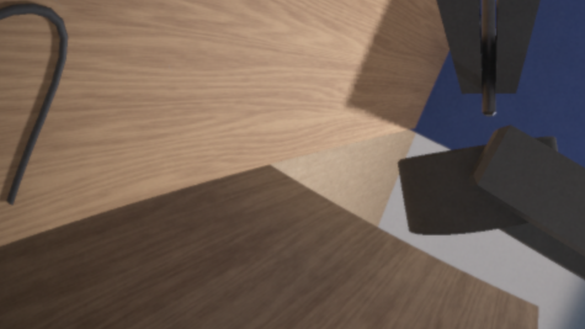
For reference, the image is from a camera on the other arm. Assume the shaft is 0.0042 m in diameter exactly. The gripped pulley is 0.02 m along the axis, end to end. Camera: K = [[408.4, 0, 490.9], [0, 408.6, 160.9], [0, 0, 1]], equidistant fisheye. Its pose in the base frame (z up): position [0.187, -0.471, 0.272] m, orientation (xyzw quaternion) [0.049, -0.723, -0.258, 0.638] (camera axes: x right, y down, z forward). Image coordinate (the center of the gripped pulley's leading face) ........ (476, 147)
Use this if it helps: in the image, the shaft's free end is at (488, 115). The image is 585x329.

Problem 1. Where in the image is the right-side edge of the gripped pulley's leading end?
(554, 136)
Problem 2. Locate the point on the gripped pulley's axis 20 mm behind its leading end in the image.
(486, 214)
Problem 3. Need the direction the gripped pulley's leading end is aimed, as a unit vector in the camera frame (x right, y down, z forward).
[-0.15, -0.99, -0.02]
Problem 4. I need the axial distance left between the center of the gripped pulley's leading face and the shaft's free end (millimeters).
10 mm
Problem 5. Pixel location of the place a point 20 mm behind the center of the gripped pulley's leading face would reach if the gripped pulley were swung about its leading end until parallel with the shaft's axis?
(476, 216)
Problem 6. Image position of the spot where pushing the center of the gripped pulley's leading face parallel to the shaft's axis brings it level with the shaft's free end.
(476, 114)
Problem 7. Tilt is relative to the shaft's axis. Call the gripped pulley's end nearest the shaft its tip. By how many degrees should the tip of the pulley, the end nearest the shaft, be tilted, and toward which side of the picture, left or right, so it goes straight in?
9° to the right
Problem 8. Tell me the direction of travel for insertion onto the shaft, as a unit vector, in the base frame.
[-0.34, -0.83, -0.44]
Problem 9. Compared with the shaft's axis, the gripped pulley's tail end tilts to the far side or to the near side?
far side
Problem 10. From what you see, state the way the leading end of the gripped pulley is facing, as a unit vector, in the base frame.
[-0.21, -0.80, -0.57]
